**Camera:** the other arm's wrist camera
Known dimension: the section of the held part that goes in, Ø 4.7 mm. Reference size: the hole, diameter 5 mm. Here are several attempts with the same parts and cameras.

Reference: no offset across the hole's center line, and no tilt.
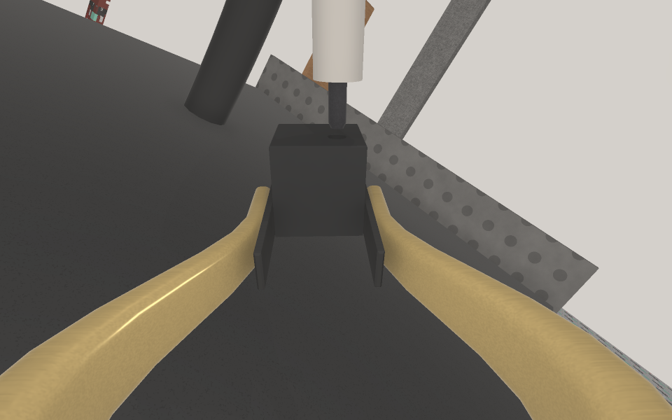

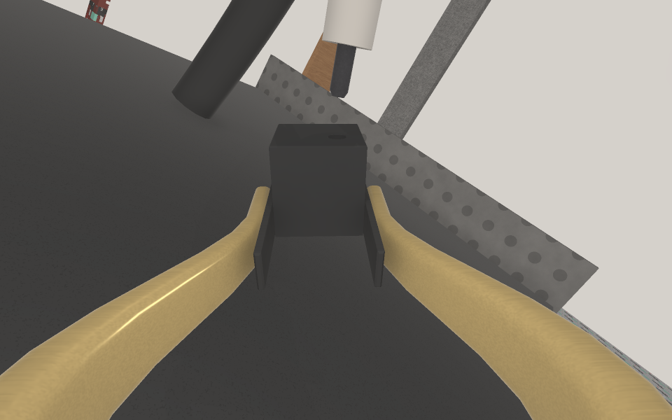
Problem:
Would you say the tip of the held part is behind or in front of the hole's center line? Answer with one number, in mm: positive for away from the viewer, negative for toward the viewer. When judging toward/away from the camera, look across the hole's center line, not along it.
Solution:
0.0

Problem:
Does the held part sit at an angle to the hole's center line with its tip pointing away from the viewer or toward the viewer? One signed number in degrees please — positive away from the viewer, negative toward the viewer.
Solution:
-4

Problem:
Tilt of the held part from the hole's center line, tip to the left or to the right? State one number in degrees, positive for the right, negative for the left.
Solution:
-10

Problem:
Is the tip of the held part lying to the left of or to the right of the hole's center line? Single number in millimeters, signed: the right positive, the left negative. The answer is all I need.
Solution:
0.1
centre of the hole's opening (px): [337, 136]

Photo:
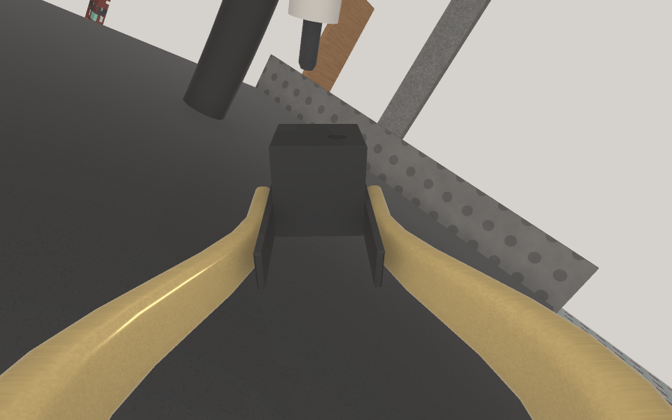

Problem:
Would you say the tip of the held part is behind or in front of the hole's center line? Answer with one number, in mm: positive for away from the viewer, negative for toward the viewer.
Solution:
6.6

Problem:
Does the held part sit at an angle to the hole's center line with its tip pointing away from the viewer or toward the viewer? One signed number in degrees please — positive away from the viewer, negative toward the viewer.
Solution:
8

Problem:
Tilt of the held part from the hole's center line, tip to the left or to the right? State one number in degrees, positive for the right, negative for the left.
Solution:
-9

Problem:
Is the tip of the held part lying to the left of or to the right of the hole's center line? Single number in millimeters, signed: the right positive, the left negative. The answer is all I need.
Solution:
-7.9
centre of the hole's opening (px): [337, 136]

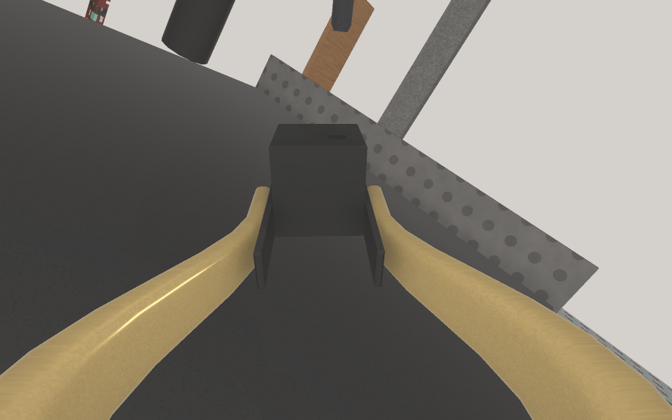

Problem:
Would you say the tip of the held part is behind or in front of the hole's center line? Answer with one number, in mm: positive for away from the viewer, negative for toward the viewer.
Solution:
-1.8

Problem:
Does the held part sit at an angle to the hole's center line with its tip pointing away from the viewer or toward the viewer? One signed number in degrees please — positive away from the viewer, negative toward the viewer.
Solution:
-2

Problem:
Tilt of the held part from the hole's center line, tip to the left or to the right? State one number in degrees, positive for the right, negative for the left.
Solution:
-5

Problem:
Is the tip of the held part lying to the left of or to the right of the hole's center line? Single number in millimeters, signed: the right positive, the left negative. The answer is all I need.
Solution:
0.5
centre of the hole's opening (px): [337, 136]

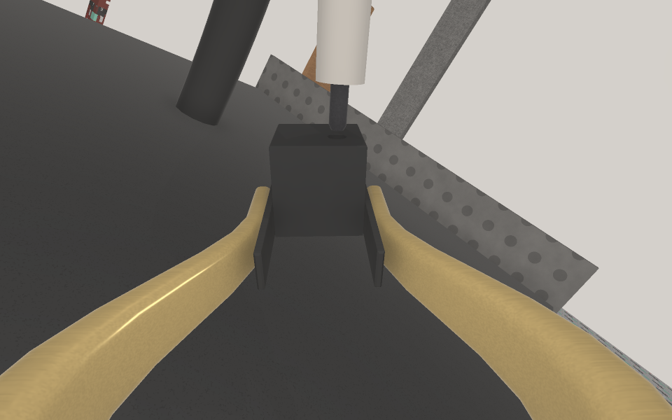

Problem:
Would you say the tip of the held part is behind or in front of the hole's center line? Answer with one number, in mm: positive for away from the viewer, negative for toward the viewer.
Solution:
-0.1

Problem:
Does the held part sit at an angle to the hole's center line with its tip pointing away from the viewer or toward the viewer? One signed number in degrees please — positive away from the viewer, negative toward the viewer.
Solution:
-1

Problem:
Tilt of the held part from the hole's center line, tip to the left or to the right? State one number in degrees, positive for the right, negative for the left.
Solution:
-3

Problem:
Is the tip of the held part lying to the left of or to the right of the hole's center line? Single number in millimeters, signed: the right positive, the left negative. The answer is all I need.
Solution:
0.0
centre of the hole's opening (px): [337, 136]

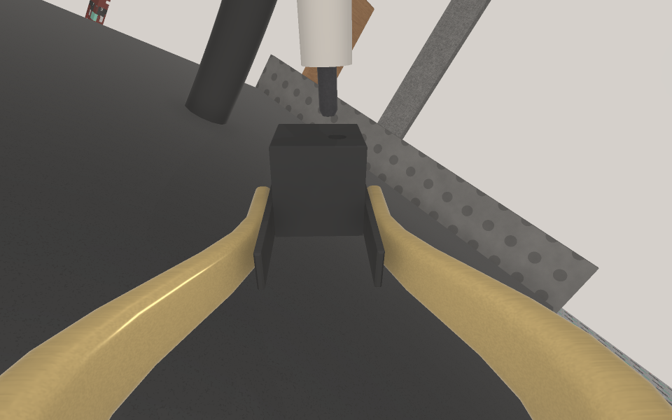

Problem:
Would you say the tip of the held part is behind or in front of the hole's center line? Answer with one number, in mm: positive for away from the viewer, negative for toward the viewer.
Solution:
-1.7

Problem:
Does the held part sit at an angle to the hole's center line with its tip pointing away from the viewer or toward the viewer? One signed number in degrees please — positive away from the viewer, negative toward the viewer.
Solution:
1

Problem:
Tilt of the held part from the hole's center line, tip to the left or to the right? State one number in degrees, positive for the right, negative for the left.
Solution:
2

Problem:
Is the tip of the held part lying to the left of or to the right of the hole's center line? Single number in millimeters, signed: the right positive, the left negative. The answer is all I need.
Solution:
-2.2
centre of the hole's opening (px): [337, 136]

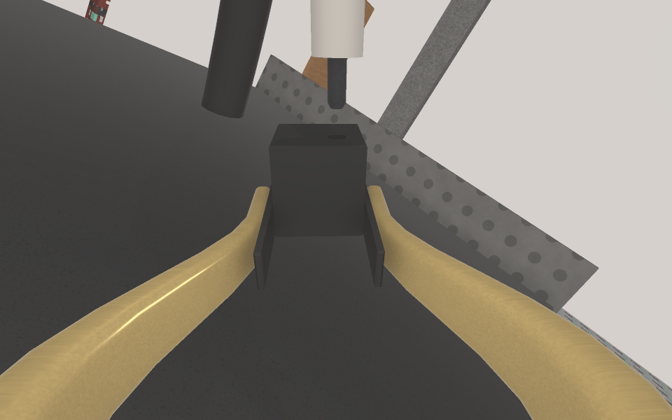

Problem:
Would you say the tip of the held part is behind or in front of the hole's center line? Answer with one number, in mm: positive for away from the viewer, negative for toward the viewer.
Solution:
-1.6

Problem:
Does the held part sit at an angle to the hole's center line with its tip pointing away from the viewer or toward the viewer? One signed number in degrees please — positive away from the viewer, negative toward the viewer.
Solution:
0

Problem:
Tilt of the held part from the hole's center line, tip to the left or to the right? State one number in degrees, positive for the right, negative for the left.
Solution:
0

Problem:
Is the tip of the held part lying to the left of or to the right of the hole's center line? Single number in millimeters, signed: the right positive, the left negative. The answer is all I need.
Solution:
-0.2
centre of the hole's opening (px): [337, 136]

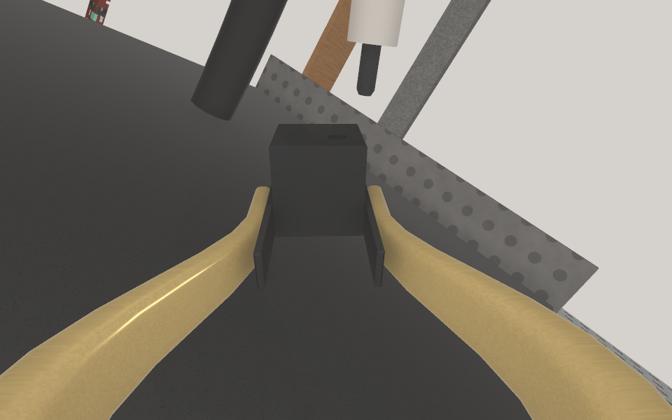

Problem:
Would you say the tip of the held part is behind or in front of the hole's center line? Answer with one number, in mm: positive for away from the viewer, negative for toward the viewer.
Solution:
2.0

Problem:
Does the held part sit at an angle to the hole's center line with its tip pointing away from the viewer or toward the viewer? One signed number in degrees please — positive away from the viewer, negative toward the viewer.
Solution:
0

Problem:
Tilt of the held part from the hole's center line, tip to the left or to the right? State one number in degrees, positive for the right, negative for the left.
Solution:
-6

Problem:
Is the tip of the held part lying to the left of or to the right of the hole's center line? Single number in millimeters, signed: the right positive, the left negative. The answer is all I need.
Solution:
7.0
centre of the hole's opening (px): [337, 136]
